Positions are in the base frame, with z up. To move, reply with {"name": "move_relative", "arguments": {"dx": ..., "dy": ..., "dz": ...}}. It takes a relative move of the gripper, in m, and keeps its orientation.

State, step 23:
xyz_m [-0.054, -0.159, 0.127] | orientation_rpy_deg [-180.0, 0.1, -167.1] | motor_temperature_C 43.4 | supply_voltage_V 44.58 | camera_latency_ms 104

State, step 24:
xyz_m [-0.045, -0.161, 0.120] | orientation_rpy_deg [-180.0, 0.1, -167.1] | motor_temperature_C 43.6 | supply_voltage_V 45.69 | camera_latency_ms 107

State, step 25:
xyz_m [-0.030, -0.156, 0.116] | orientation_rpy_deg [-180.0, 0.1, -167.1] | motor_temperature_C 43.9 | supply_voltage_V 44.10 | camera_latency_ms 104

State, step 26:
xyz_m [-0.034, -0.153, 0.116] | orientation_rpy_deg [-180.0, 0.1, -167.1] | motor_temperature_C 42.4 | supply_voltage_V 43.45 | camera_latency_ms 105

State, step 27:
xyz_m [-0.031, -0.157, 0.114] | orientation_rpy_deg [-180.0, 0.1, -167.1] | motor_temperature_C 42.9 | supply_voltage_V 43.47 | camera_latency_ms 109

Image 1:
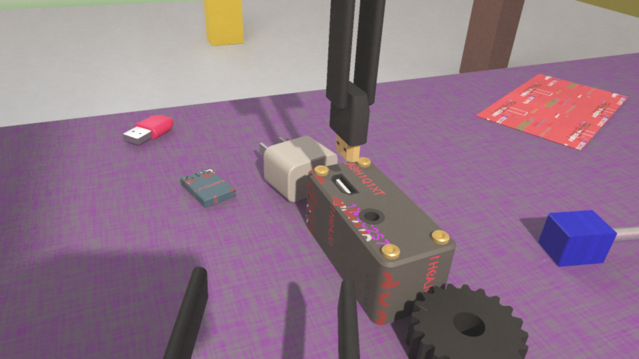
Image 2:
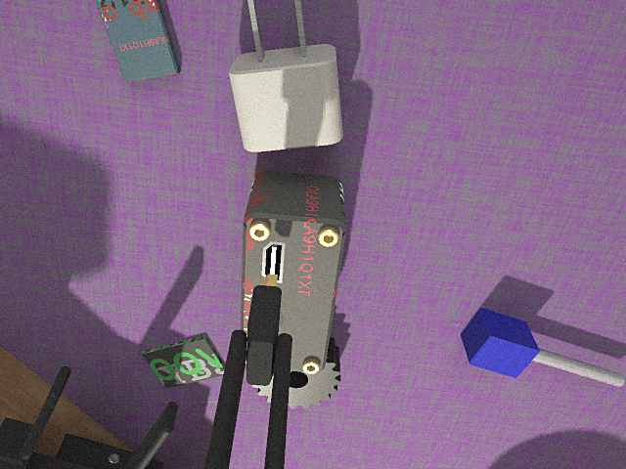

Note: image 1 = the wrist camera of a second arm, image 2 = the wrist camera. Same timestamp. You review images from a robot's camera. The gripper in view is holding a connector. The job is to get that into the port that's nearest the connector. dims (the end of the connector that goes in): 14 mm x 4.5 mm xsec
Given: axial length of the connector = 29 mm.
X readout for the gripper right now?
-0.031
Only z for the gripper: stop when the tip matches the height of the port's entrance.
{"name": "move_relative", "arguments": {"dx": 0.000, "dy": 0.000, "dz": -0.015}}
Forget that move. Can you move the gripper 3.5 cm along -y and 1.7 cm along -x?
{"name": "move_relative", "arguments": {"dx": -0.017, "dy": -0.035, "dz": 0.000}}
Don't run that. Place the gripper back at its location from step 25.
{"name": "move_relative", "arguments": {"dx": 0.001, "dy": 0.001, "dz": 0.002}}
